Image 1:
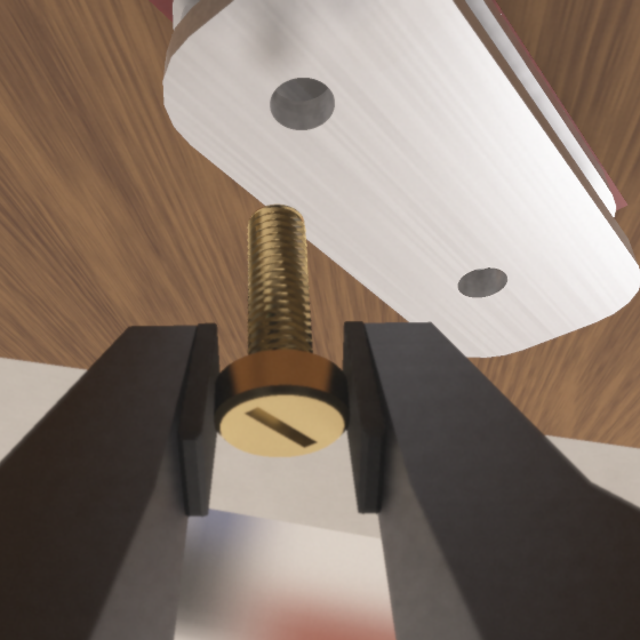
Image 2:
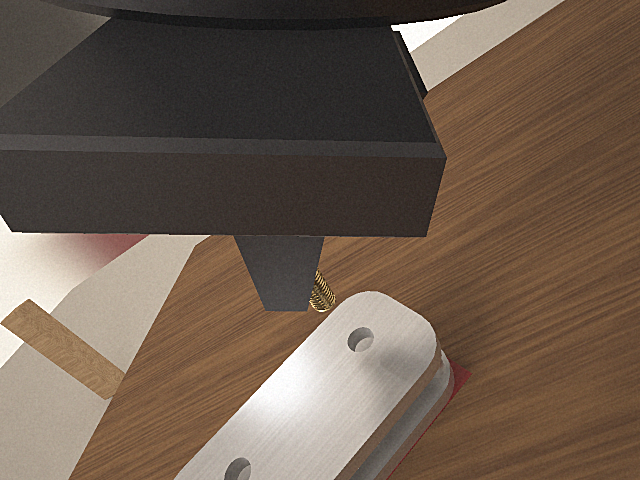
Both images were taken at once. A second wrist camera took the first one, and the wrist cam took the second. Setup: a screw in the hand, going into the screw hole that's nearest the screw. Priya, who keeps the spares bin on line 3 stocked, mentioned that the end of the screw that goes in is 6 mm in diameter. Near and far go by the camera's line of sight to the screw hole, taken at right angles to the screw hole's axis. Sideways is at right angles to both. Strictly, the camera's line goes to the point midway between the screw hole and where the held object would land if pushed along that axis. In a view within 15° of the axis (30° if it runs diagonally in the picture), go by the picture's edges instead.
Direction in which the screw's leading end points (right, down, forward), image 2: [0.36, 0.66, 0.66]
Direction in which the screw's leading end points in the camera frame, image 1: [-0.03, -0.79, 0.62]
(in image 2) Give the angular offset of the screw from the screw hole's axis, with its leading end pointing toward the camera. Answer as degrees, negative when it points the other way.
-2
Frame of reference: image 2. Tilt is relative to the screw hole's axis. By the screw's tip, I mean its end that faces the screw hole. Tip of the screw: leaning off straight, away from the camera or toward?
Away
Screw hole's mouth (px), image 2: [360, 339]
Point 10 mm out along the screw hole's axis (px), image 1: [305, 169]
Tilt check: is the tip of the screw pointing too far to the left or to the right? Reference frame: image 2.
left
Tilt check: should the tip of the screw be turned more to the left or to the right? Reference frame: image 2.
right
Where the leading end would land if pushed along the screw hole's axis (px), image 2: [347, 333]
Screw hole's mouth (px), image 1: [302, 104]
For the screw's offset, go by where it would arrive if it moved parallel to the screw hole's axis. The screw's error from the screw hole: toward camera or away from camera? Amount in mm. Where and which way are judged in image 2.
Away from camera, 4.2 mm.
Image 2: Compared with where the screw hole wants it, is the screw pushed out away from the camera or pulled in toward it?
Pushed out
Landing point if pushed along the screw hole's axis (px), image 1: [275, 129]
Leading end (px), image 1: [276, 223]
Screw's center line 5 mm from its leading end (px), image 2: [316, 289]
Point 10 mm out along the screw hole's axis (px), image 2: [345, 318]
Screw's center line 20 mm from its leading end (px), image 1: [281, 388]
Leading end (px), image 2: [324, 302]
